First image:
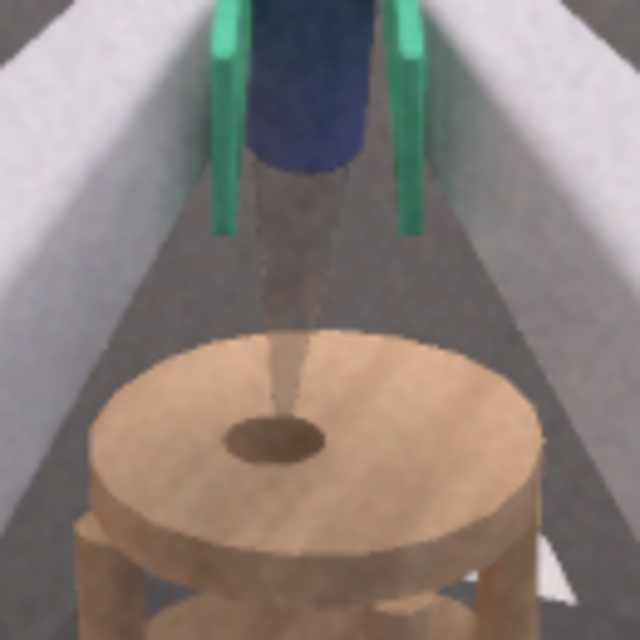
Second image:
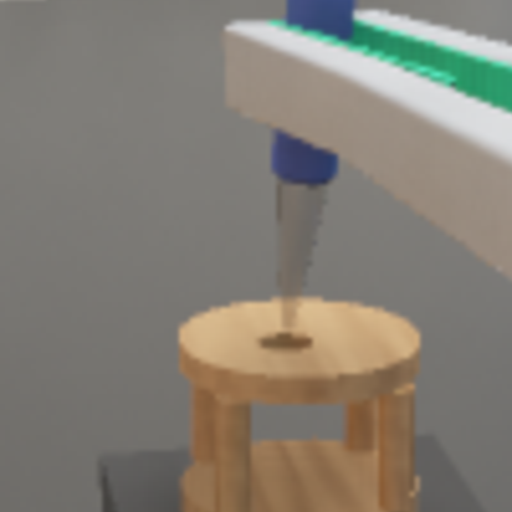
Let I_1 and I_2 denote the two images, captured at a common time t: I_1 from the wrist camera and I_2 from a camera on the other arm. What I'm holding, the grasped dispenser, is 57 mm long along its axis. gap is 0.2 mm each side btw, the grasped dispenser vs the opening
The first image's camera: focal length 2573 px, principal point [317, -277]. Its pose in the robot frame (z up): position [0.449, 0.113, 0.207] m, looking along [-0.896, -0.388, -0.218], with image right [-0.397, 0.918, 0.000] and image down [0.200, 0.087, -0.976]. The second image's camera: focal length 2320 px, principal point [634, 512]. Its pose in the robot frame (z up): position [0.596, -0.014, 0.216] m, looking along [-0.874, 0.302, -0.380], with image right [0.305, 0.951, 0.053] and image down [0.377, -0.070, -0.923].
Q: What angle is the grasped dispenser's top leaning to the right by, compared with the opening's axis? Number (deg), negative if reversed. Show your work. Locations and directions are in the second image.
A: Lower end at [287, 329]
30 mm back along its center line: [308, 121]
If it were straight, that would be at [286, 118]
The difference has a component of 22.6 px to the right
At about 7.43 px/mm, that's 22.6 / 7.43 = 3.0 mm
Its top leans asin(3.0 / 30) = 6° that way, so its lower end points to the left
=> +6
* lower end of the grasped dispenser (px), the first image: [282, 415]
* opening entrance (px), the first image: [274, 440]
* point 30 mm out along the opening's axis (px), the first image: [272, 64]
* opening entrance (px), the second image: [285, 342]
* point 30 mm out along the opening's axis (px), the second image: [284, 132]
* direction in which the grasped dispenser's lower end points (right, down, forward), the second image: [-0.16, 0.91, 0.39]
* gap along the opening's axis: 1.7 mm
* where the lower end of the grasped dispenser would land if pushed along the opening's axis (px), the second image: [287, 340]
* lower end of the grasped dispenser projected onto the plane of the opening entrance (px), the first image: [282, 436]

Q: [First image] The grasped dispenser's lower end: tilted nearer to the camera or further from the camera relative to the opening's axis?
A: further
